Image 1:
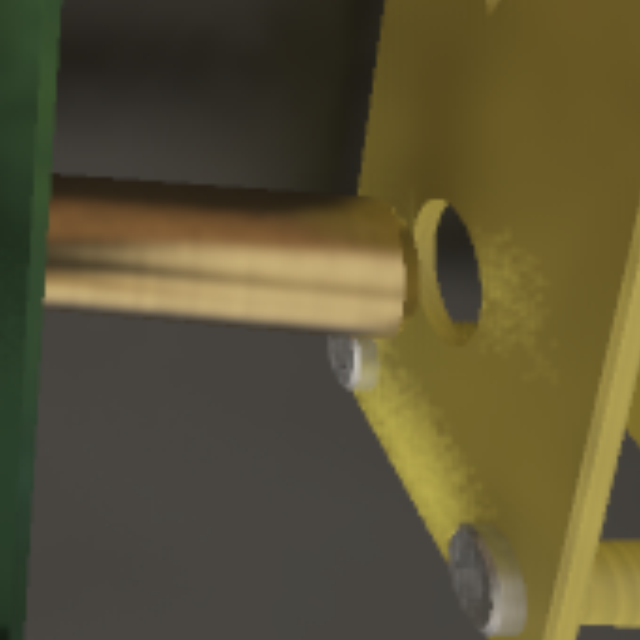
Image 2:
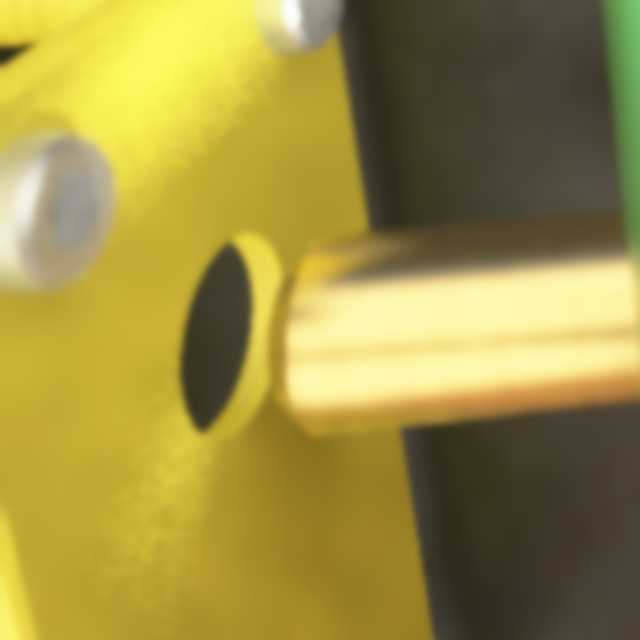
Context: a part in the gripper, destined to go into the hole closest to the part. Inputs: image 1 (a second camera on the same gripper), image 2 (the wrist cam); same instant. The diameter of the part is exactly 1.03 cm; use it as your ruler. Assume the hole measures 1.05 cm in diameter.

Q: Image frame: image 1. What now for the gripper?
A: Tilt the part's back end 3 deg down in the image and 6 deg closer to the camera, pivoting on its tip. Then slide it straight in.
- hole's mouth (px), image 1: (444, 271)
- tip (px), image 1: (403, 269)
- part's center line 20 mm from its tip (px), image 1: (129, 247)
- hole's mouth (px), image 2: (235, 335)
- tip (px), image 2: (293, 335)
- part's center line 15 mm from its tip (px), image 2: (582, 308)
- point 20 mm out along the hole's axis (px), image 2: (610, 325)
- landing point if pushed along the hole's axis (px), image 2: (235, 337)
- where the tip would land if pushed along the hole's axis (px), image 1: (445, 270)

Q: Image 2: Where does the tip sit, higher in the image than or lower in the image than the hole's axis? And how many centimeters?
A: 0.0 cm

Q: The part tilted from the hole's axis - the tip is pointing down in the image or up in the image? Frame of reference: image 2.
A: down

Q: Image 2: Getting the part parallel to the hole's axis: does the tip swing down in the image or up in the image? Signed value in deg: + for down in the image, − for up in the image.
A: -4
